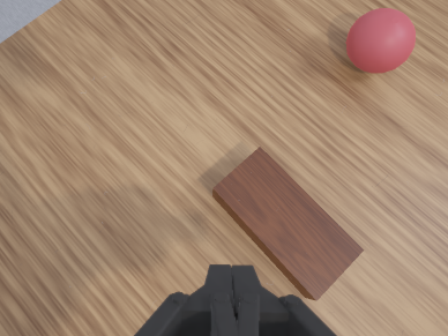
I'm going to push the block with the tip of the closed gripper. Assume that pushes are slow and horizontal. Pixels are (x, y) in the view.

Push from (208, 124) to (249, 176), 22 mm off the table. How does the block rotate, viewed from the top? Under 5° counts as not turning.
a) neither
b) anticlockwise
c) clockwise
a

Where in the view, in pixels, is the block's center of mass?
(282, 221)

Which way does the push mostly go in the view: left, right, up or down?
down
